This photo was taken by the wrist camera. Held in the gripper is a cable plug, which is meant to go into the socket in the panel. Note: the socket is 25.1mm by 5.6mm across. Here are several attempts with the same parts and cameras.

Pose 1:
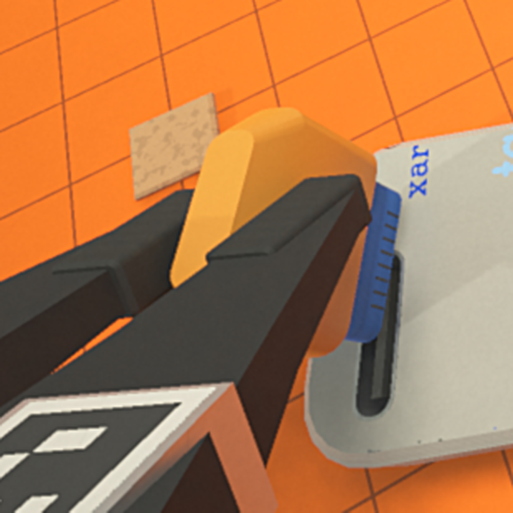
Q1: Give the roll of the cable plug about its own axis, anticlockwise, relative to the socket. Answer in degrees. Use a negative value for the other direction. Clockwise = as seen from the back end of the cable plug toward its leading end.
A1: -5
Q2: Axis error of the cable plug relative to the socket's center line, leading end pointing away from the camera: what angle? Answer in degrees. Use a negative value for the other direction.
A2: 0
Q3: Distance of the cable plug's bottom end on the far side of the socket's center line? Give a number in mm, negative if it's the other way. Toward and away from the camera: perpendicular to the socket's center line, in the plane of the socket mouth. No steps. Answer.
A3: 4.5
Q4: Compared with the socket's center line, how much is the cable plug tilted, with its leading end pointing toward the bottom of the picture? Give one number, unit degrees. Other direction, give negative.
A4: 0
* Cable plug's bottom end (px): [378, 263]
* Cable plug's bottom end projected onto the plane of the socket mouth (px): [383, 265]

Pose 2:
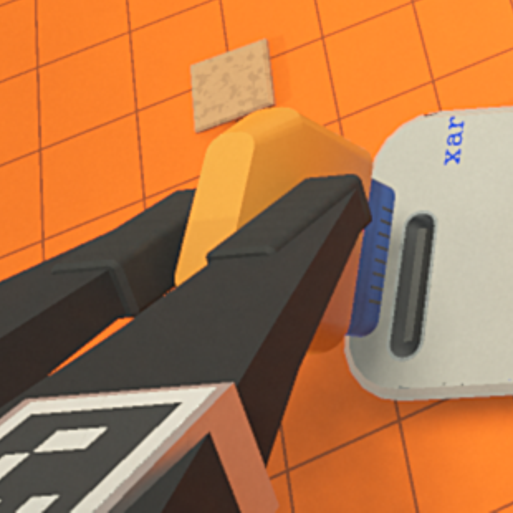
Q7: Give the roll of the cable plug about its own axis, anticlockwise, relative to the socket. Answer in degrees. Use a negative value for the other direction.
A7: 2
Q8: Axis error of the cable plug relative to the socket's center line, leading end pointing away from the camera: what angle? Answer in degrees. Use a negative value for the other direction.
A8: 0
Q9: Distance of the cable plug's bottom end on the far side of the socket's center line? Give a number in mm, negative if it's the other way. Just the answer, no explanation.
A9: 0.5
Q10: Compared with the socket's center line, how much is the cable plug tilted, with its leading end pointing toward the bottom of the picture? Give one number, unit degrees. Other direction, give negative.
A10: 3
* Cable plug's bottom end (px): [373, 258]
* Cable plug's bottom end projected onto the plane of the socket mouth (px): [415, 267]

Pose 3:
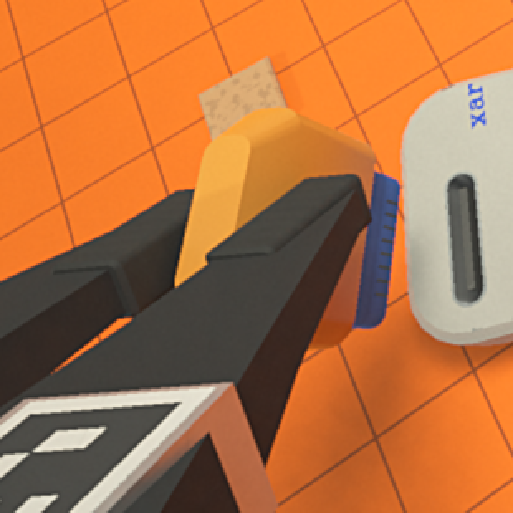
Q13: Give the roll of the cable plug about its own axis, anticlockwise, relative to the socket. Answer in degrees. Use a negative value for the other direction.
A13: -10
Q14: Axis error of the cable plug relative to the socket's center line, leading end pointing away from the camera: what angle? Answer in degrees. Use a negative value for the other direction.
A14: 0
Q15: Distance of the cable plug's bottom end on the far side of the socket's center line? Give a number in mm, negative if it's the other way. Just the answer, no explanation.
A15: 3.2
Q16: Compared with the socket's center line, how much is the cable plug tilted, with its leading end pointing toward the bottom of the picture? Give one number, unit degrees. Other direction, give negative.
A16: 0
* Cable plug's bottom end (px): [379, 250]
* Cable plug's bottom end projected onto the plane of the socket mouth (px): [437, 264]

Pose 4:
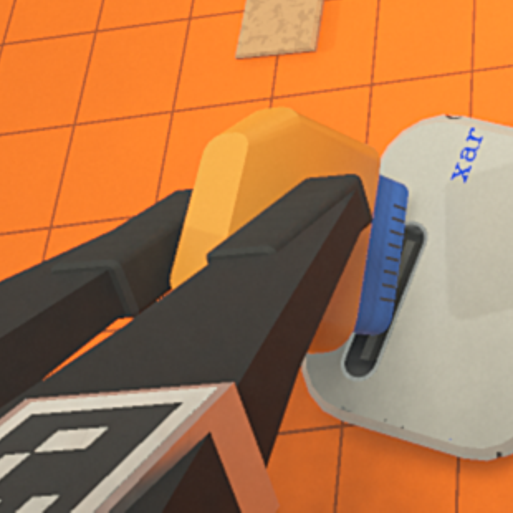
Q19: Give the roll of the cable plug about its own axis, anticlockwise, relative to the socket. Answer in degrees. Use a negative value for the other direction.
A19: 18
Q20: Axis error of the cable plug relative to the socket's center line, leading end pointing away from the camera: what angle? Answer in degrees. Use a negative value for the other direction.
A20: -4
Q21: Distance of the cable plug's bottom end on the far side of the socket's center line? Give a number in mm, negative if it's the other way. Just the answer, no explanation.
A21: -1.2
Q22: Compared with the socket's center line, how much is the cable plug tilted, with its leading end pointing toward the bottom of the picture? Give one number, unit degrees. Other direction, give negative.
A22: 3
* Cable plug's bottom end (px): [387, 256]
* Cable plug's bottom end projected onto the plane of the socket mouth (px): [403, 258]

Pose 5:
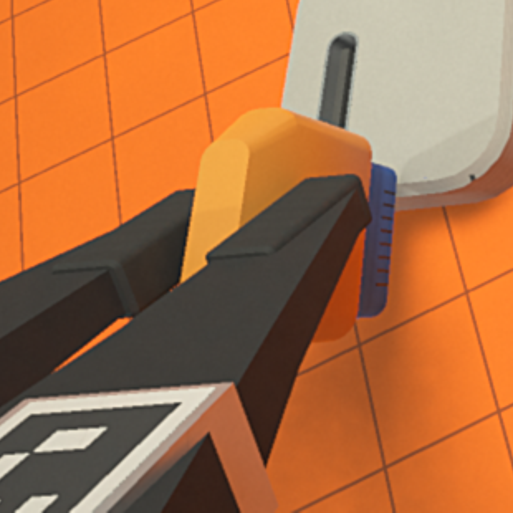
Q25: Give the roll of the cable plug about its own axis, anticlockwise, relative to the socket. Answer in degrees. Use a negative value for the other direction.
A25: 0
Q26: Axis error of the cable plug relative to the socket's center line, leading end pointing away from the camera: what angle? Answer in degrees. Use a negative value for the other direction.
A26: 6
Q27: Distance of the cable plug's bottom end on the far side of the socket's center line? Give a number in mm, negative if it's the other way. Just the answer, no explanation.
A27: -21.6
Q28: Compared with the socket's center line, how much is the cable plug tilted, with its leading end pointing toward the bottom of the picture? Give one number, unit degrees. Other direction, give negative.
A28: -1
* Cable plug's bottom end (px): [378, 239]
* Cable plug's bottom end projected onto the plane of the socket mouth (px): [384, 241]

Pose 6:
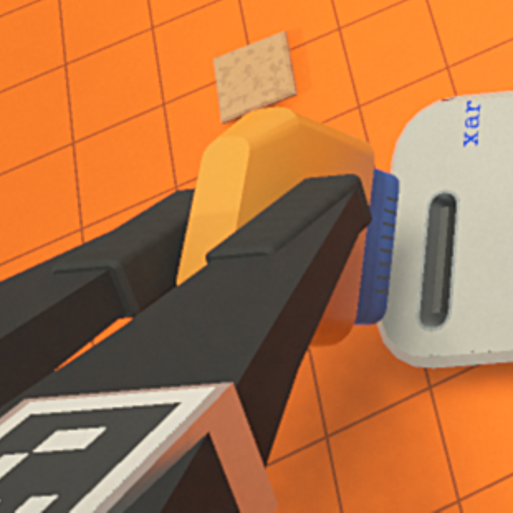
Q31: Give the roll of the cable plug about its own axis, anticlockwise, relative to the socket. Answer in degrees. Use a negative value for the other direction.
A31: 0
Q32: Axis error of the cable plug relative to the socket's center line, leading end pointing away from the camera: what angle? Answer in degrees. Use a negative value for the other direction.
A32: 0
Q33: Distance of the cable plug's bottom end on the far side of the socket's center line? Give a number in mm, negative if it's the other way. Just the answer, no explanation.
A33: 0.0
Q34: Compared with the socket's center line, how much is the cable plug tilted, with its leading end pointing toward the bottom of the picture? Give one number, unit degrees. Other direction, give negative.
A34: 0
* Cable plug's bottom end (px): [379, 246]
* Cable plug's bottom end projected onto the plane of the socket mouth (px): [438, 258]
